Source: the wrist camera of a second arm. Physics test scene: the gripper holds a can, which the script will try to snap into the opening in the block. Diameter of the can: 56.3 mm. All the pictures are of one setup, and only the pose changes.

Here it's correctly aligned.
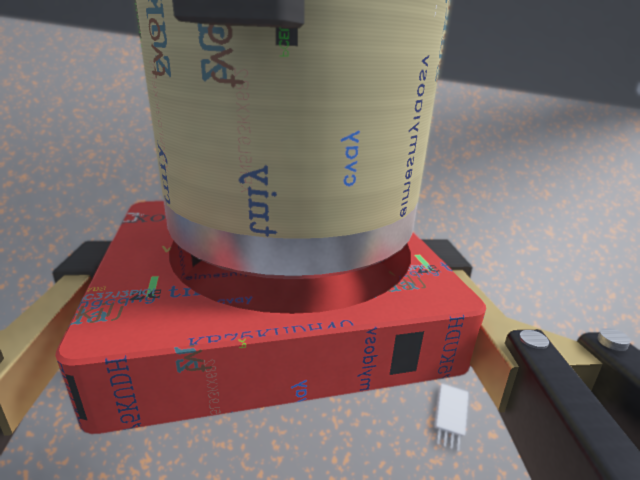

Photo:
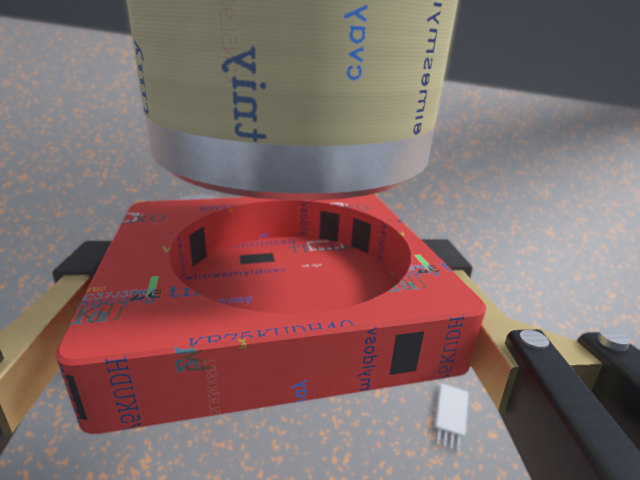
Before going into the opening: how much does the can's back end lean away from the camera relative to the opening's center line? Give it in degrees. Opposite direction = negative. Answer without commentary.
-1
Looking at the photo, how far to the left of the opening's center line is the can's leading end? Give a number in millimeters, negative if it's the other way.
0.3
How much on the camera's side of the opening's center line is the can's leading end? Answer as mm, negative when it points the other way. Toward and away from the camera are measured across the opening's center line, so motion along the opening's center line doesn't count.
2.9
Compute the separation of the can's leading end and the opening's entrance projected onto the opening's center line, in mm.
22.6

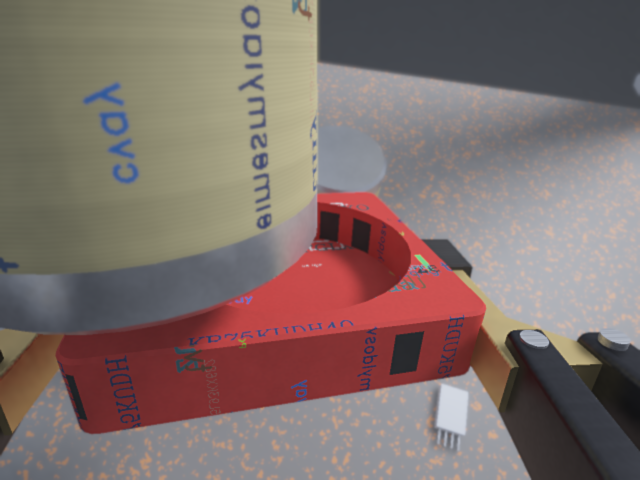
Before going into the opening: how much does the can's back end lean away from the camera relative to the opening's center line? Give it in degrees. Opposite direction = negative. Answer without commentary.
1
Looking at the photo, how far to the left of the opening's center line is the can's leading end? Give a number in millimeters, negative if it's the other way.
27.3
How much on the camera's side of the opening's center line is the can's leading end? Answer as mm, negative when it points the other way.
20.1
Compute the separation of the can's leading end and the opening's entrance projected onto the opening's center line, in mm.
13.0

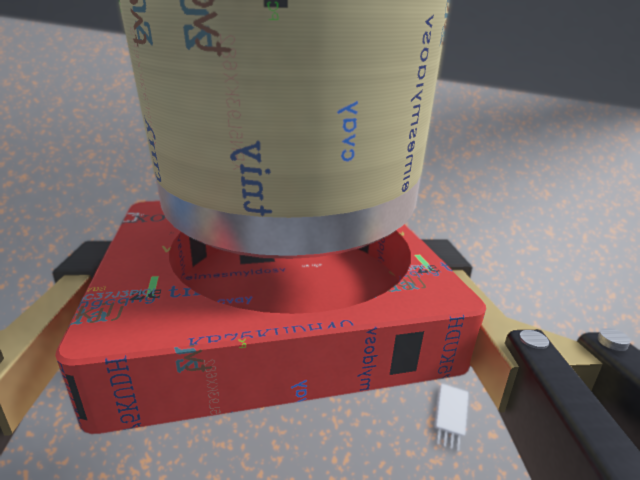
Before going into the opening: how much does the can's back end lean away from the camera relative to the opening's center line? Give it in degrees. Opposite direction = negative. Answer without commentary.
-4
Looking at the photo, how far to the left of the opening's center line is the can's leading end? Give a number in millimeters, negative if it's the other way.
0.4
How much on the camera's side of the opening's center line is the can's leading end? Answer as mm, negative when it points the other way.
0.5
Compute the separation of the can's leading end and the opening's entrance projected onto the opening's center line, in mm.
12.2

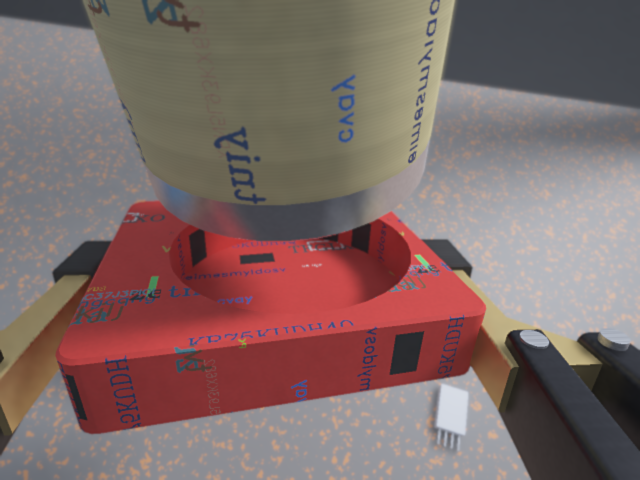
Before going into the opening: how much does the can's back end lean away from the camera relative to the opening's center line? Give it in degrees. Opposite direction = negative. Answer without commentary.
-15
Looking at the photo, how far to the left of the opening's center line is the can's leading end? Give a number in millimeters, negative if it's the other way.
0.9
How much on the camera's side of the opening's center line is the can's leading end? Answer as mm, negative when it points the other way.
3.3
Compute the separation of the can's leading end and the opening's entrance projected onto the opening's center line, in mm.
21.4

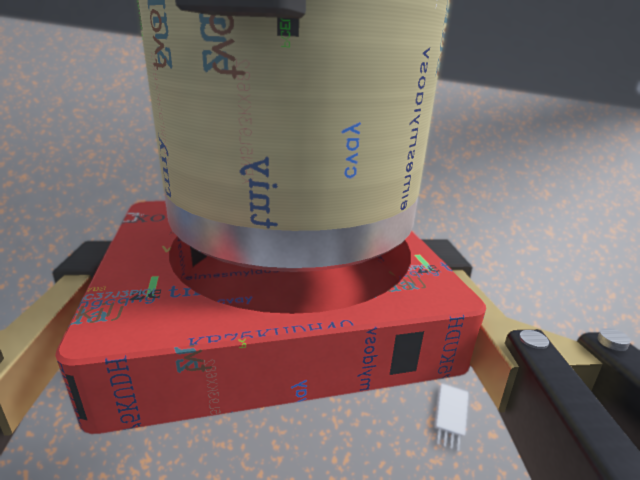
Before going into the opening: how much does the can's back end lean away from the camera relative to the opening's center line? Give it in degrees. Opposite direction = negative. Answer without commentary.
0
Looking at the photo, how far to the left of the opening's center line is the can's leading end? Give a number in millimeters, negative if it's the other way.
-0.1
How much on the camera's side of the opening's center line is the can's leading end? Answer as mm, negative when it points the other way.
-0.7
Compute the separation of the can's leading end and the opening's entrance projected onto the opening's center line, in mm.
6.9

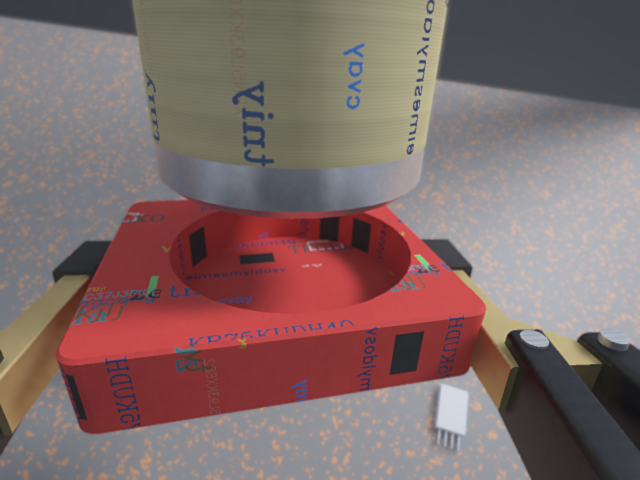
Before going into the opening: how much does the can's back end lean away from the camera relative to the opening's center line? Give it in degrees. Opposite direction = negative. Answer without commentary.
0
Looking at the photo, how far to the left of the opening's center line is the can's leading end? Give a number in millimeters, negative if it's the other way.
0.4
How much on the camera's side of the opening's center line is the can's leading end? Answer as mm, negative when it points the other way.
-0.1
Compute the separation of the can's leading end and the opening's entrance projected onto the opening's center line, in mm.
17.6

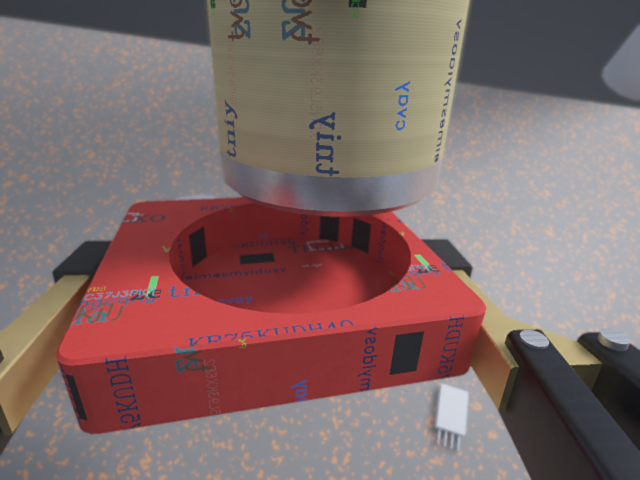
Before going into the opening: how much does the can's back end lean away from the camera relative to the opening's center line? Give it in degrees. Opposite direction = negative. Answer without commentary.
0
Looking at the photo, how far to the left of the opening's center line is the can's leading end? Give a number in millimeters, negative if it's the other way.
-8.9
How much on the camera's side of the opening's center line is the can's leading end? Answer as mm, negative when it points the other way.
-15.8
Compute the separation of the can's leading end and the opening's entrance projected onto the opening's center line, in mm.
11.7
